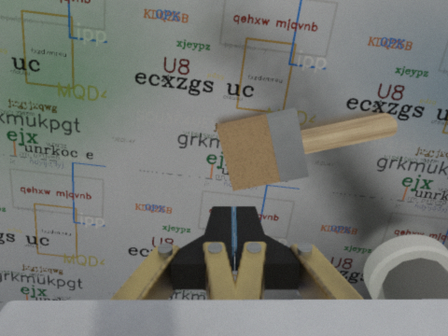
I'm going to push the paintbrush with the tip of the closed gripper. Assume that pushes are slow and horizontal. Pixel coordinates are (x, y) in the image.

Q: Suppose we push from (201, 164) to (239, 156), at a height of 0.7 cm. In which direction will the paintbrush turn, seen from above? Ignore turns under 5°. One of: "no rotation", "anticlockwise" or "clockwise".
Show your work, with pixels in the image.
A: In the image, it goes mostly right.
The center of mass is at (289, 145).
The push's line passes through the center of mass.
Pushing right, through the center of mass, slides it with almost no turn.
Answer: no rotation
